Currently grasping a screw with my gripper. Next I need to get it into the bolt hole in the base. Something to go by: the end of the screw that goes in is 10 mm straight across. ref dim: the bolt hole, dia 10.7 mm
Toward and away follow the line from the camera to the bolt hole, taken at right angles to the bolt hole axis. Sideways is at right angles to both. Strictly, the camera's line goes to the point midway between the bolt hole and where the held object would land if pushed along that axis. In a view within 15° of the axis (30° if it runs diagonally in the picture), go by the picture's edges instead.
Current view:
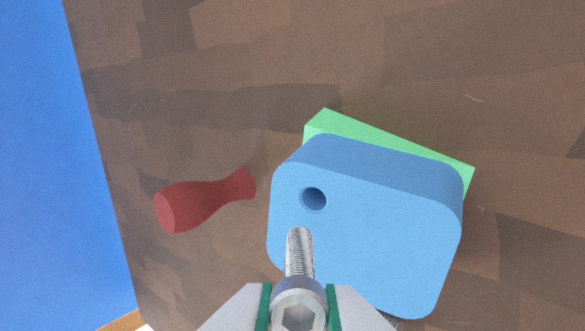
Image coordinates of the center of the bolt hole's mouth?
[313, 200]
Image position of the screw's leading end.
[299, 237]
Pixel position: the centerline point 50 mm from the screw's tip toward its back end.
[298, 306]
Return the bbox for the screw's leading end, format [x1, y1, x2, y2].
[287, 225, 311, 248]
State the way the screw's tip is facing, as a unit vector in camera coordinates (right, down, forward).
[0.02, -0.18, 0.98]
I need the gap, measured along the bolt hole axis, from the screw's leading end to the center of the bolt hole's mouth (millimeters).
10.9 mm
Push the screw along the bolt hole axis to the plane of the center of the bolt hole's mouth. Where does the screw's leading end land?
[309, 222]
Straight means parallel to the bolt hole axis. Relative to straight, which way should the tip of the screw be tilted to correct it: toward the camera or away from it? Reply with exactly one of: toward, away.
toward
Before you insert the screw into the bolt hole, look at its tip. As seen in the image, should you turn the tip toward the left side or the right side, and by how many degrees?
The right side, 11 degrees
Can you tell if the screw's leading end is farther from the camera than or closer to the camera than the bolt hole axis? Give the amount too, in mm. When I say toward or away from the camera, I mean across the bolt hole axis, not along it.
farther, 10.5 mm
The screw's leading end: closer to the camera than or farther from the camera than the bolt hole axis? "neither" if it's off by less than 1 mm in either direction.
farther
